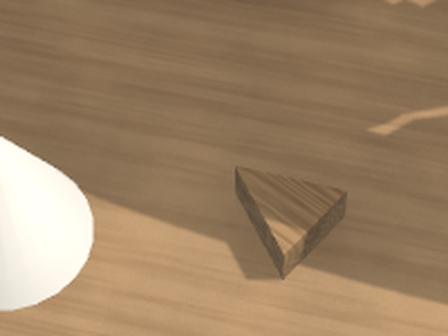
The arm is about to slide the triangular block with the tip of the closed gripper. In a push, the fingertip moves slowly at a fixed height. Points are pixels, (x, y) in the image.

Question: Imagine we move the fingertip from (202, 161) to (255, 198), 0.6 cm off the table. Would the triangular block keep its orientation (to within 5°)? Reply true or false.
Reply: true
